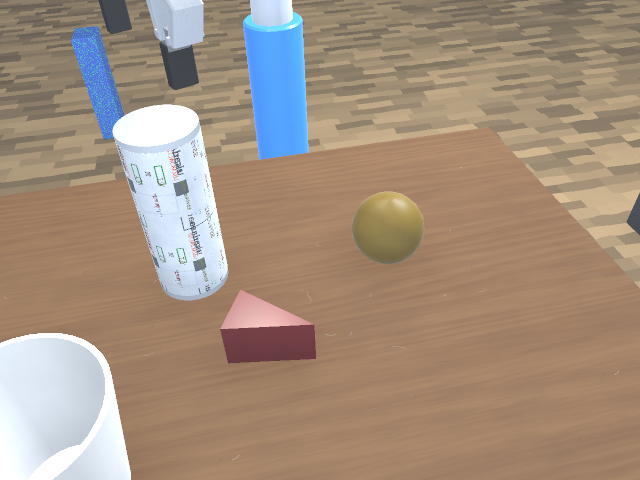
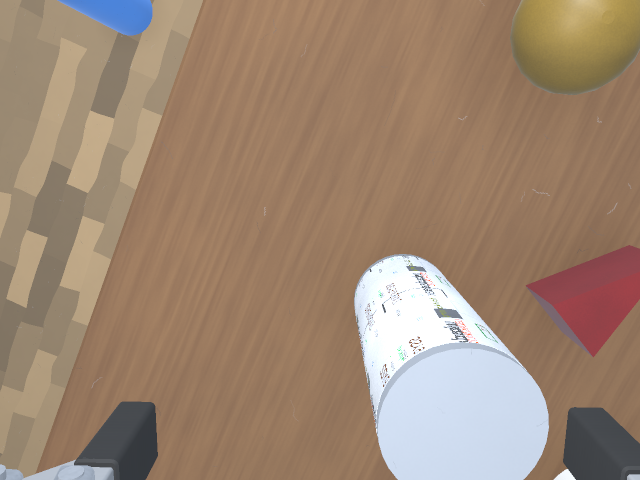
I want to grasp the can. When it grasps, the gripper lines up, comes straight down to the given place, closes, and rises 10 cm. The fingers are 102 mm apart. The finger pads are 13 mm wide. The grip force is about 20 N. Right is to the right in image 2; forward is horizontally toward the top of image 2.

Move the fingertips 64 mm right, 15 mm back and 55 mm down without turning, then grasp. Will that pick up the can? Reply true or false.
false

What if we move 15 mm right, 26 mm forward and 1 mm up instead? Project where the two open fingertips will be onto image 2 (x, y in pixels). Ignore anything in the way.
[213, 334] and [639, 340]

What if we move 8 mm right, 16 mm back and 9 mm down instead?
[201, 464] and [575, 469]
